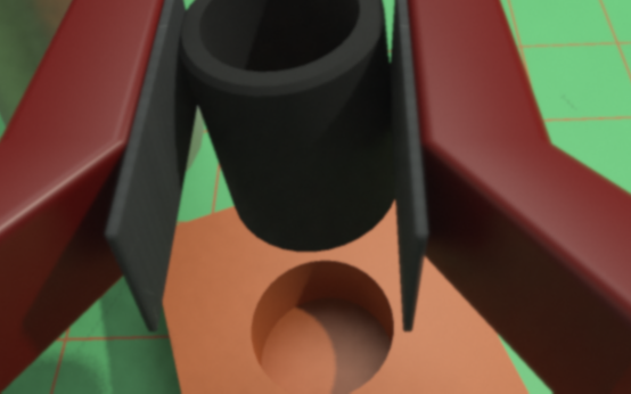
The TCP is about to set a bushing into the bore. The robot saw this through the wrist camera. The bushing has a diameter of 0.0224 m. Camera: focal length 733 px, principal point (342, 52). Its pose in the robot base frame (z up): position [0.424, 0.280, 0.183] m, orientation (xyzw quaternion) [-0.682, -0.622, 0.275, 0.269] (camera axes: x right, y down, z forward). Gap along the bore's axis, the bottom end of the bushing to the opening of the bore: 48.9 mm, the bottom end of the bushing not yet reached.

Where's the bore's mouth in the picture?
(322, 324)
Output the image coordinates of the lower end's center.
(315, 177)
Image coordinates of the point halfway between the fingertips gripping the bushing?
(291, 34)
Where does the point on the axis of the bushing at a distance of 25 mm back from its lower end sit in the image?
(284, 39)
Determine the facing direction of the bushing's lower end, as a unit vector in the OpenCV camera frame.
[0.11, 0.73, 0.68]
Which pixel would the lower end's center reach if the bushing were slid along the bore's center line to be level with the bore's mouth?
(333, 338)
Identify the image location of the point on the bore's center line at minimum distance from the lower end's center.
(300, 163)
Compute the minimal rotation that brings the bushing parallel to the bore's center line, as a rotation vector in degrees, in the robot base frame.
[-4, 2, 0]
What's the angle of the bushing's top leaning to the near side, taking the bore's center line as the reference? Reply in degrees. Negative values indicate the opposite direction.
-2
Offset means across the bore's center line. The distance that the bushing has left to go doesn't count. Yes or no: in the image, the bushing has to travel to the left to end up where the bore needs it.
Yes
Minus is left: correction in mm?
-2 mm
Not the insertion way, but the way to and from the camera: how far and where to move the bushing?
3 mm farther from the camera
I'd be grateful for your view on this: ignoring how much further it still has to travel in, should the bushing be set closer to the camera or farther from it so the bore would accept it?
farther
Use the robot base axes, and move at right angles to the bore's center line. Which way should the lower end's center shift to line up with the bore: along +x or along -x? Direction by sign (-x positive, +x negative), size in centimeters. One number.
0.3
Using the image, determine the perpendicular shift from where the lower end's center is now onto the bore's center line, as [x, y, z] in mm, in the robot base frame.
[-2.6, -1.9, 0.0]
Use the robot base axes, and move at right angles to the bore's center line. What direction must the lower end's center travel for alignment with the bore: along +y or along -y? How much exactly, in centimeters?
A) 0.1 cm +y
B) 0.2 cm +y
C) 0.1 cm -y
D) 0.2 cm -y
D
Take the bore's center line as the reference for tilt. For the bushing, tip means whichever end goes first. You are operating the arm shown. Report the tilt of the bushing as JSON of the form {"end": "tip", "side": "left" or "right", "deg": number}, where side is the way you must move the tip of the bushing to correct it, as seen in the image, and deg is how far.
{"end": "tip", "side": "left", "deg": 4}
